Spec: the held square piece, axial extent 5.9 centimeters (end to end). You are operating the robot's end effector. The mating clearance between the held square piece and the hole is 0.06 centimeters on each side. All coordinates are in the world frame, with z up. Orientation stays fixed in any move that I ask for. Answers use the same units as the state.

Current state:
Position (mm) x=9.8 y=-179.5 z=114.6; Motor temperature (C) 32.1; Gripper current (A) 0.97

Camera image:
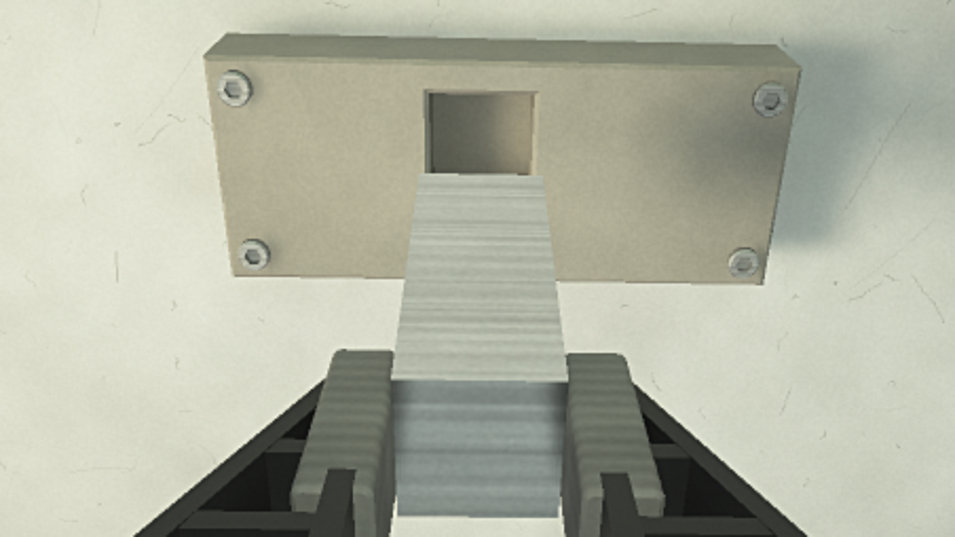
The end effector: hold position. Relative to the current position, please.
x=0.0 y=0.0 z=0.0
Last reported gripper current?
0.97 A
